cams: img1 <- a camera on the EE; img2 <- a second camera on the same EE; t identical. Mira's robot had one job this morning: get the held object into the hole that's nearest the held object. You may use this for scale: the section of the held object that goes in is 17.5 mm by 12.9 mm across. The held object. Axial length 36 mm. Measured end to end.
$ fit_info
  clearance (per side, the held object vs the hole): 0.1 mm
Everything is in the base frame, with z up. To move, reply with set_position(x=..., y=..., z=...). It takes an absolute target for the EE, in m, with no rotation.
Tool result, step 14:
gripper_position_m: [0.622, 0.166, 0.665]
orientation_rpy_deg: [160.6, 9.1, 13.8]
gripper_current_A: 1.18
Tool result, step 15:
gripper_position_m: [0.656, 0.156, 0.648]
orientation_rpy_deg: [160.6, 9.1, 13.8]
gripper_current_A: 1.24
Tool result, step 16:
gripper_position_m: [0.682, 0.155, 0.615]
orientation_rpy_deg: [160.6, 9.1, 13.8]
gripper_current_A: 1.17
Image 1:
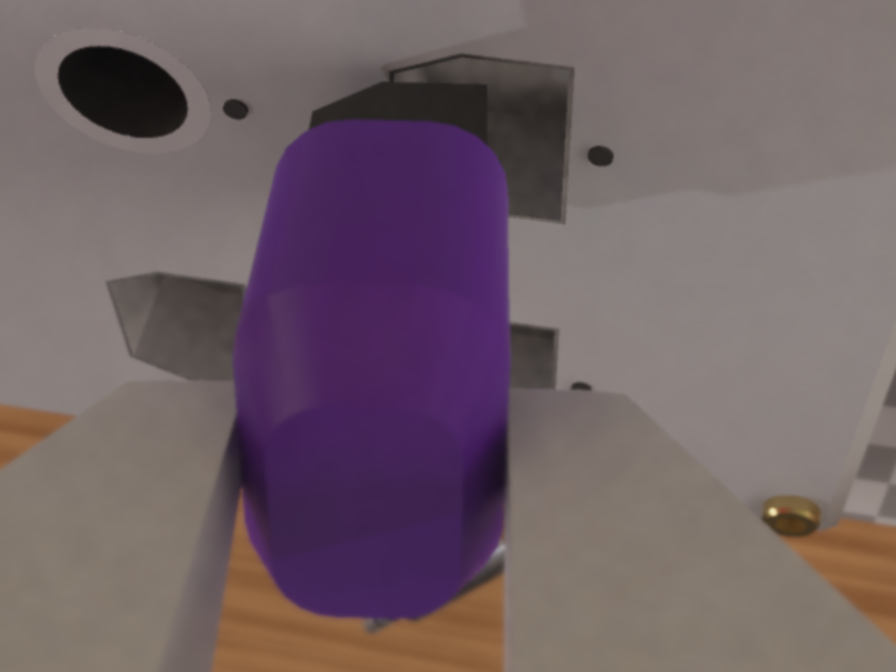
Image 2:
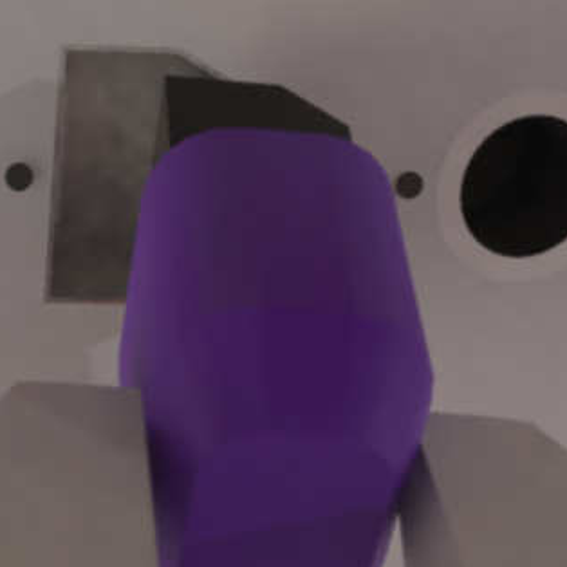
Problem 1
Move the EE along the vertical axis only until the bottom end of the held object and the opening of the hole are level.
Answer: set_position(x=0.682, y=0.155, z=0.610)
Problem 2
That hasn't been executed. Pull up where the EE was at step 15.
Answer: [0.656, 0.156, 0.648]
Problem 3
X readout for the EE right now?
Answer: 0.682 m
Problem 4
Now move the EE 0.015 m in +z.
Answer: set_position(x=0.682, y=0.155, z=0.630)
